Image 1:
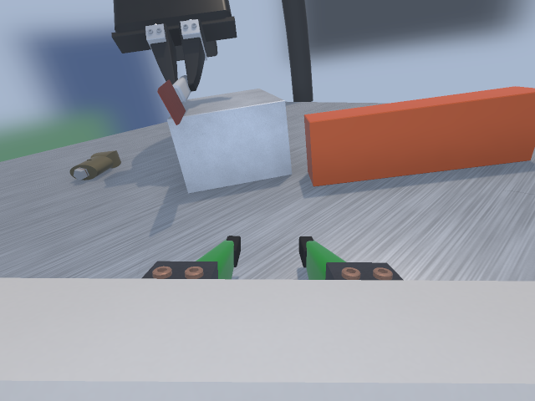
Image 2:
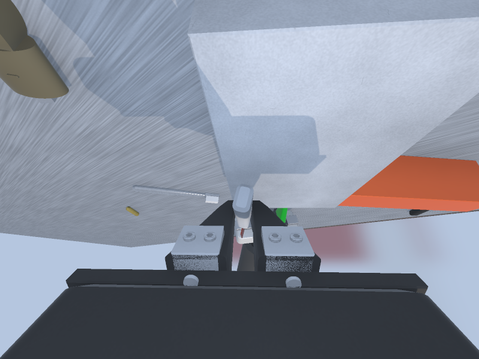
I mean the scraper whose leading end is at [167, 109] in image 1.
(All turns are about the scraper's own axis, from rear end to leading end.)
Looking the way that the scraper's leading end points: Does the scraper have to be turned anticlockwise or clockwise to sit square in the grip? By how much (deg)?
Anticlockwise, 14 degrees
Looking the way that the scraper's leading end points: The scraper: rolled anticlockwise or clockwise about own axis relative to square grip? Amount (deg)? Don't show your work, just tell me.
Clockwise, 14 degrees
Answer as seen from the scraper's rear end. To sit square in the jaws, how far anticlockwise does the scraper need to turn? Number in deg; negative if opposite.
14
